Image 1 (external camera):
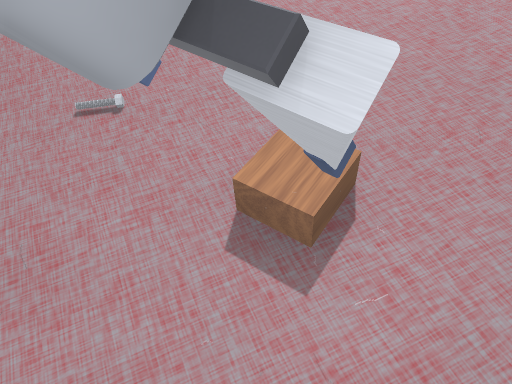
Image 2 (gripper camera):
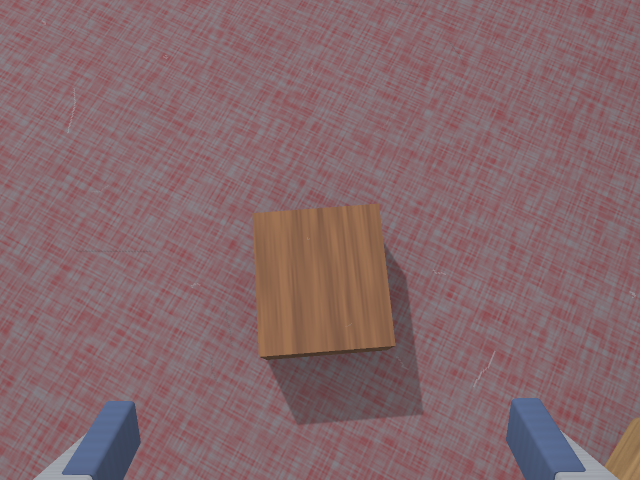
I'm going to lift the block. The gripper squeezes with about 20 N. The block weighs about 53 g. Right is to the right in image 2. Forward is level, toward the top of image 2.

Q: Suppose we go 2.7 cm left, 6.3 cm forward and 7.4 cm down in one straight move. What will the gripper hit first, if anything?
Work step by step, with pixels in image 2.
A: Path of the gripper's tip: [323, 420] to [257, 247]
Height above the table: 9.8 cm to 2.4 cm
After 9.1 cm, a finger hits the block at [386, 270].
Answer: The block
